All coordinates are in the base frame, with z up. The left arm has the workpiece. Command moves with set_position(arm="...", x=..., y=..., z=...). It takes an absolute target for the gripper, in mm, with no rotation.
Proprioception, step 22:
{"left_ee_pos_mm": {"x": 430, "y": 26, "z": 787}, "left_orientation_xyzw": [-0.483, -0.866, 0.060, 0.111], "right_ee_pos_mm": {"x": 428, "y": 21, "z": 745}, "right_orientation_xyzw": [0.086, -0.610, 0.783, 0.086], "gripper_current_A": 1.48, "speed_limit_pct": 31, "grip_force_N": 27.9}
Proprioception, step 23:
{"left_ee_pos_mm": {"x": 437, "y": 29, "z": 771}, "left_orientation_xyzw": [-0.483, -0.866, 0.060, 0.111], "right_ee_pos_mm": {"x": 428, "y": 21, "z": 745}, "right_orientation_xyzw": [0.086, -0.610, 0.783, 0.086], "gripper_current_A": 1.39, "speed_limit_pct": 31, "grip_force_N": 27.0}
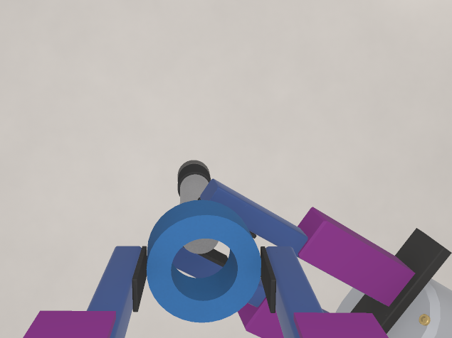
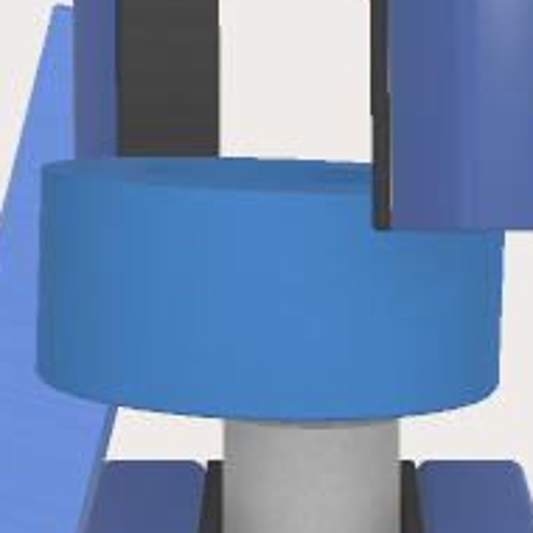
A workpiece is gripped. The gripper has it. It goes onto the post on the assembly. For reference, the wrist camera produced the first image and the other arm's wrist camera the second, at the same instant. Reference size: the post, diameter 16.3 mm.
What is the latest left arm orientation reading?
[-0.483, -0.866, 0.060, 0.111]

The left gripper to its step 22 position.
set_position(arm="left", x=430, y=26, z=787)
